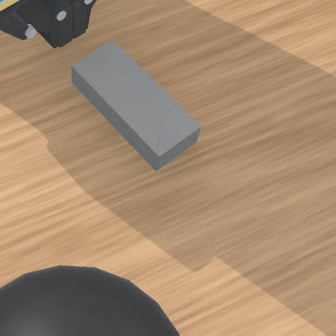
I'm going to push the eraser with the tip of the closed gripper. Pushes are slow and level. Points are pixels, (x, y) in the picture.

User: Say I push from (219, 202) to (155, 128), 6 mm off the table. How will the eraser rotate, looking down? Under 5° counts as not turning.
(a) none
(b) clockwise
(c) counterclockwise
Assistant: a
